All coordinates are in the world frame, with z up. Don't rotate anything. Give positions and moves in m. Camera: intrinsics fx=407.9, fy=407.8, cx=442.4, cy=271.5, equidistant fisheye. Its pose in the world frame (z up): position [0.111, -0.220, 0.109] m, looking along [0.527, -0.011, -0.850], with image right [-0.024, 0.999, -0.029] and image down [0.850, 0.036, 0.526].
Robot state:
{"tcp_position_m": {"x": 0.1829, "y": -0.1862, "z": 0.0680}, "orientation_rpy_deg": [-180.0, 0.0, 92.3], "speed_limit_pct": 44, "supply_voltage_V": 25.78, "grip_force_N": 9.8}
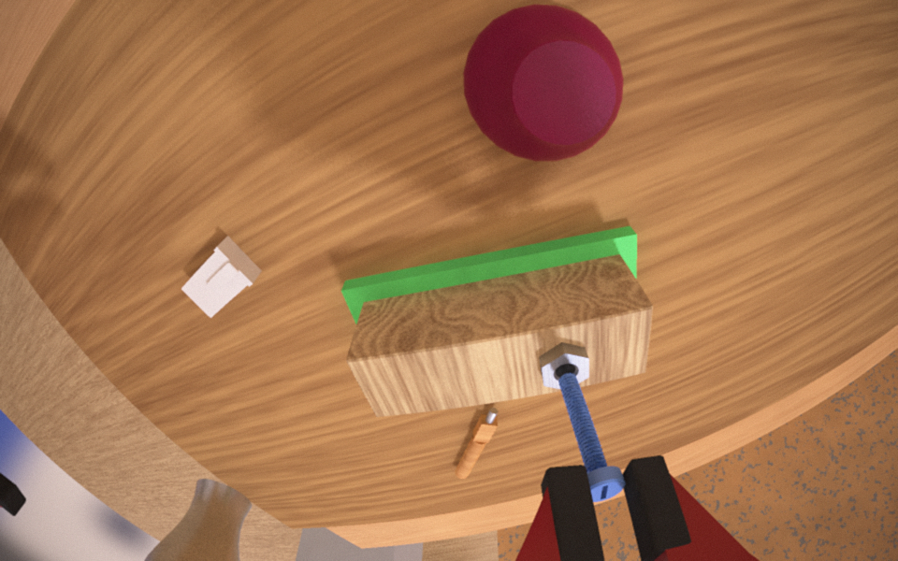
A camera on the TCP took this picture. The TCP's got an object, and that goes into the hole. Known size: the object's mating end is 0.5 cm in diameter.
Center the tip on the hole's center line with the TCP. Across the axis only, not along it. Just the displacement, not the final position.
{"x": -0.0012, "y": -0.0003, "z": 0.0000}
